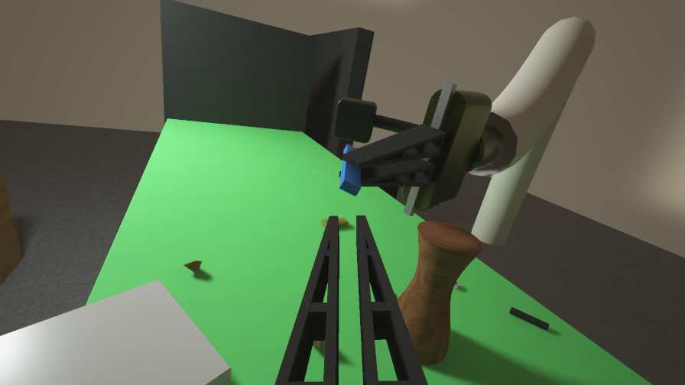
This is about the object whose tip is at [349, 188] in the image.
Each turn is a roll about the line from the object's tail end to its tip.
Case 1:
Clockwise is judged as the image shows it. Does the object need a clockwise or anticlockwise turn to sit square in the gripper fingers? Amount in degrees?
18 deg anticlockwise
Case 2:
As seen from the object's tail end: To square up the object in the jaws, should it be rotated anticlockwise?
No
